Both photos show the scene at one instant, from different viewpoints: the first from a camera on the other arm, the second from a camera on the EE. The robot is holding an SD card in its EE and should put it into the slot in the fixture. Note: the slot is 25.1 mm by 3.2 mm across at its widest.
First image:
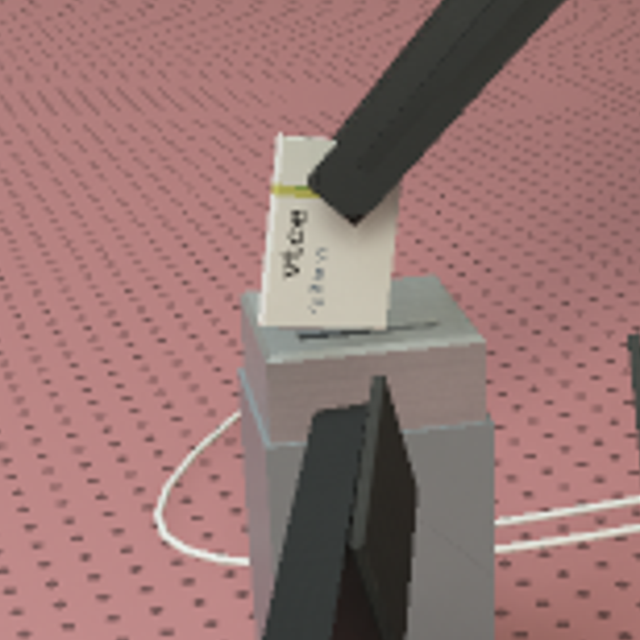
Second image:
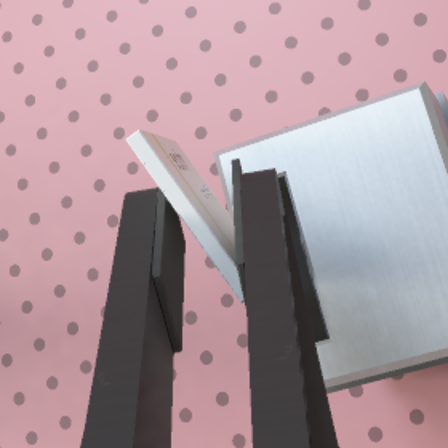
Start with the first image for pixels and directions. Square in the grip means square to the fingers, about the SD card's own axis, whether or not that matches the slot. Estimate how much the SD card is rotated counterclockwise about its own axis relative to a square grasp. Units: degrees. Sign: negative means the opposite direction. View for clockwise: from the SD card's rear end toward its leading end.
+27
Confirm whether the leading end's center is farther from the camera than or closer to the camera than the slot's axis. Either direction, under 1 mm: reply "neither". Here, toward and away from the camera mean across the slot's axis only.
closer
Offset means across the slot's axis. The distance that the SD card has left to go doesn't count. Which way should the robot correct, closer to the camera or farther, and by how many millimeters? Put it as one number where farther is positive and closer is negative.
+10.4 mm
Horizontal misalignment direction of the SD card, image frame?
left
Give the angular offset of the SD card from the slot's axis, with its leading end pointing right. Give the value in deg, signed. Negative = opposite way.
-8
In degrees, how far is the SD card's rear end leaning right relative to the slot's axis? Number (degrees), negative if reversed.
+8
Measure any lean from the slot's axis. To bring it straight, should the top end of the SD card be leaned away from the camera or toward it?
Lean it 13 degrees toward the camera.
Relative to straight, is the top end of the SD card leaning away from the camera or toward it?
It leans 13 degrees away from the camera.
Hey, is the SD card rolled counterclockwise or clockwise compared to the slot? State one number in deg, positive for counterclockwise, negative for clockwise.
+19
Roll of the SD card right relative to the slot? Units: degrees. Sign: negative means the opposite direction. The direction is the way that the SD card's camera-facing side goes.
+19
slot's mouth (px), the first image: [369, 329]
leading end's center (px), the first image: [322, 327]
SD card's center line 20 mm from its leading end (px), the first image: [335, 211]
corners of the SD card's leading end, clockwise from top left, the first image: [257, 324], [378, 327], [385, 329], [263, 327]
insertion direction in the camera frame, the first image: [0.00, 0.95, 0.30]
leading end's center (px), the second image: [216, 209]
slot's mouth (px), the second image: [295, 258]
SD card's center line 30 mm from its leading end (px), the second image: [191, 214]
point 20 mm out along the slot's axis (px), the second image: [256, 251]
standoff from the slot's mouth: 4.6 mm
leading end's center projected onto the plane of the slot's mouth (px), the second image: [225, 211]
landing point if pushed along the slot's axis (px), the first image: [323, 352]
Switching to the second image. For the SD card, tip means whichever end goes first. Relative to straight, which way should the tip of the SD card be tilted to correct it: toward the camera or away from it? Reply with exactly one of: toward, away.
toward
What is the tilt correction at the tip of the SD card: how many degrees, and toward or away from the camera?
15° toward the camera
